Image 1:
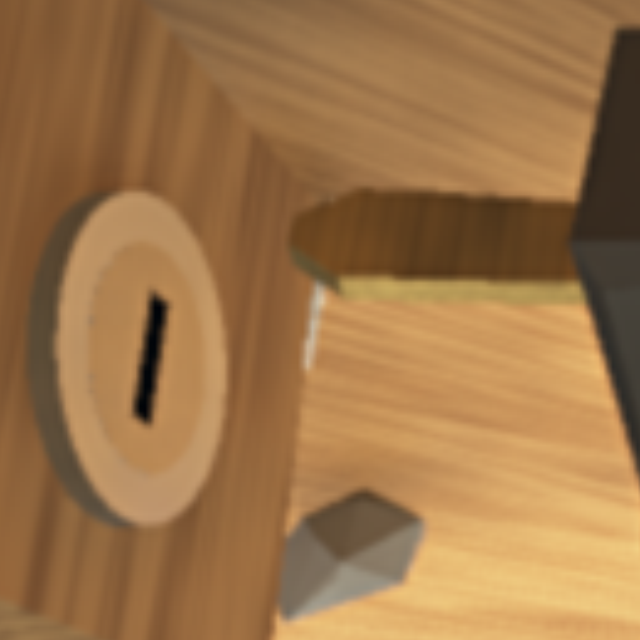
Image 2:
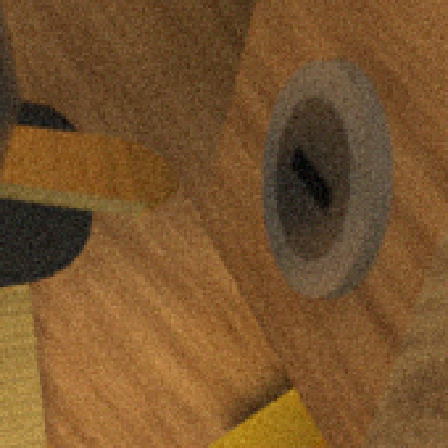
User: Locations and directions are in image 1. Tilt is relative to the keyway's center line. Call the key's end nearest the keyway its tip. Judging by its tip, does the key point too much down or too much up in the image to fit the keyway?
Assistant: up
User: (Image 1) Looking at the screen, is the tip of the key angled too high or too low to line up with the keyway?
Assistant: Too high
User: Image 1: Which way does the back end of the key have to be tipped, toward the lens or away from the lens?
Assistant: Toward the lens
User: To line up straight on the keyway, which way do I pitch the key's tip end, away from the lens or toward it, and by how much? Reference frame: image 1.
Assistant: Away from the lens, 8°
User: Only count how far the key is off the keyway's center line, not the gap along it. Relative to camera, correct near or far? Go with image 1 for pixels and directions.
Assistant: Far
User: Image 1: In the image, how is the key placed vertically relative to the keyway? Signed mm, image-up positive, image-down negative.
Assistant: +6.4 mm
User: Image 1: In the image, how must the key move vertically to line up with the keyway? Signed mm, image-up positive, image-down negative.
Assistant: -6.4 mm
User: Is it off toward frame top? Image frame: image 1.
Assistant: Yes
